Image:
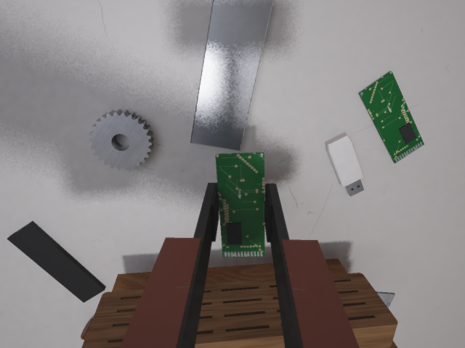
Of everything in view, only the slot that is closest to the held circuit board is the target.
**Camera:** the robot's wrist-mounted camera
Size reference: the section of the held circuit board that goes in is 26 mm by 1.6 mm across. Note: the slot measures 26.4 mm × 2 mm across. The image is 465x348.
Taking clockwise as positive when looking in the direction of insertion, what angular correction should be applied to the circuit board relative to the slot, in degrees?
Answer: -8°

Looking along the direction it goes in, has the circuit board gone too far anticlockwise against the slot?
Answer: No

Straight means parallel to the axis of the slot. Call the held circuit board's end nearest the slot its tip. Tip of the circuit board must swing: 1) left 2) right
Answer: 1
